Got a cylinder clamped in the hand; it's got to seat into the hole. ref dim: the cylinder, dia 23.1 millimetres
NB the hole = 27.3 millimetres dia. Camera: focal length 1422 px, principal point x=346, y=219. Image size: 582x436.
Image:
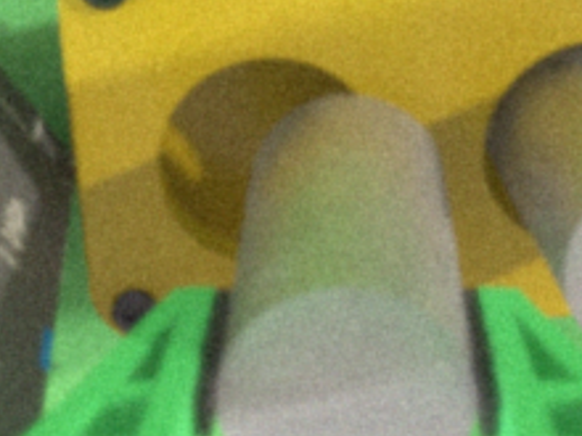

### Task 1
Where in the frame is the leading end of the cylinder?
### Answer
x=348, y=185
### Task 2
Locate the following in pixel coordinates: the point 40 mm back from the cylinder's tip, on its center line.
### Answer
x=346, y=353
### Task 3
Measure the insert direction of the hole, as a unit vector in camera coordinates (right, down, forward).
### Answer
[-0.10, -0.41, 0.90]
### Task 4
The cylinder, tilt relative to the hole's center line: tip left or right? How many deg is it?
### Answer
right, 6 degrees
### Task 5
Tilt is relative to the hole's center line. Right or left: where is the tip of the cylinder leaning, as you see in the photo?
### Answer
right
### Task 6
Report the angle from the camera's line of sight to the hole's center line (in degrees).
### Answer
23 degrees
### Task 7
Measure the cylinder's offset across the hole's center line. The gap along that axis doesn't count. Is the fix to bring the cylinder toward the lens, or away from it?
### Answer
Toward the lens, 3.2 mm.
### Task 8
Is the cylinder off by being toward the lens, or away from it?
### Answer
Away from the lens, 3.2 mm.
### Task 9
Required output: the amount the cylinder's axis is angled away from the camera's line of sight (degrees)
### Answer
23 degrees
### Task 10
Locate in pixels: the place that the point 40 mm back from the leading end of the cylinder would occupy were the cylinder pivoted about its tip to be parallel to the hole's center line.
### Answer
x=392, y=352
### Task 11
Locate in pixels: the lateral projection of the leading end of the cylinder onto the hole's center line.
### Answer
x=272, y=175
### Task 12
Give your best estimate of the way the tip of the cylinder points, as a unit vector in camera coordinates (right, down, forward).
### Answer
[0.00, -0.42, 0.91]
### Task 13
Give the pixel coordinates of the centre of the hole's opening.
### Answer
x=270, y=164
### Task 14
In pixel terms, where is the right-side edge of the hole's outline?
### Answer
x=381, y=142
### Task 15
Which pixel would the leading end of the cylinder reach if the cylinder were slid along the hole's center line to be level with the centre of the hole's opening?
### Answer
x=345, y=174
